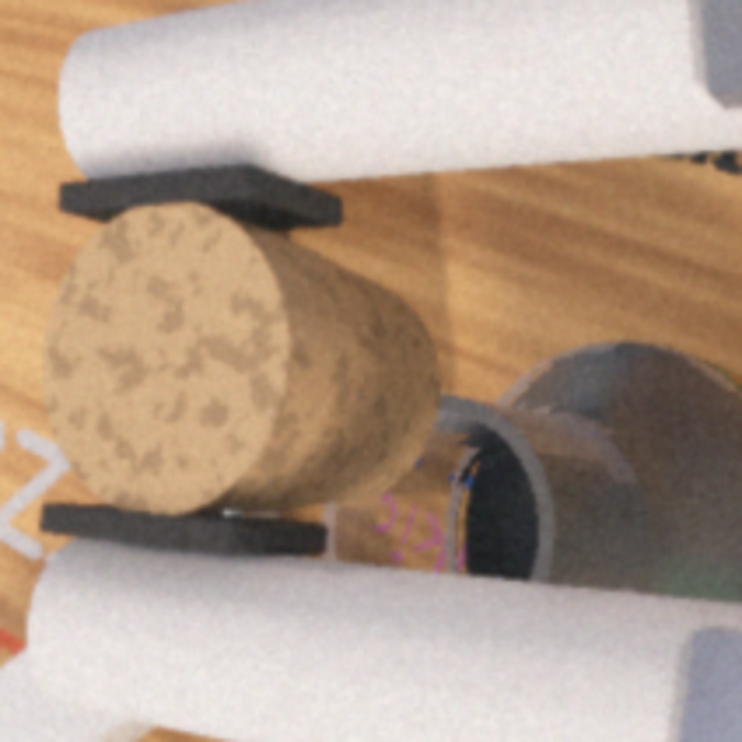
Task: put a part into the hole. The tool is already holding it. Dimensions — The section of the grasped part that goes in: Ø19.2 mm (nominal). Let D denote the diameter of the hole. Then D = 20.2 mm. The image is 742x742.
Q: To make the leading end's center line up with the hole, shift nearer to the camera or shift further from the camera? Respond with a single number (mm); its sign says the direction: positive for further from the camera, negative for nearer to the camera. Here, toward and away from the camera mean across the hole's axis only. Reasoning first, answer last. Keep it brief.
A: Leading end at (347, 390), hole at (433, 534)
Gap along the axis ≈ 13.0 mm
Pushed straight in, it lands at (415, 402)
Its miss has a component of 31.2 px further from the camera
Scale that way ≈ 10.09 px/mm
Offset = 31.2 / 10.09 = 3.1 mm
Answer: -3.1
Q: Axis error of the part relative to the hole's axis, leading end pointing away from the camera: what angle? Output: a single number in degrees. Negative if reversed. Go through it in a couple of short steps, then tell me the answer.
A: If it were straight, the part would be seen about 29° from end-on
It's seen about 29° from end-on
Its back end leans 29 - 29 = 0°
Answer: 0
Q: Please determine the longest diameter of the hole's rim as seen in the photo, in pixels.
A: 245
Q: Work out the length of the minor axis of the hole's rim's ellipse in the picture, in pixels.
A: 203
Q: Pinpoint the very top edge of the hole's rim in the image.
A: (445, 411)
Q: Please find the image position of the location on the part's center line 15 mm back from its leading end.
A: (251, 373)
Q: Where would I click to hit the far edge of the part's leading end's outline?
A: (260, 384)
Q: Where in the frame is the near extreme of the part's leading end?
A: (440, 396)
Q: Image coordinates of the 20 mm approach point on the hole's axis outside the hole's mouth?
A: (325, 532)
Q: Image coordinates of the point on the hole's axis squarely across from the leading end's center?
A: (366, 532)
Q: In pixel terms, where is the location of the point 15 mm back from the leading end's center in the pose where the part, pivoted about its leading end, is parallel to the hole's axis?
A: (251, 373)
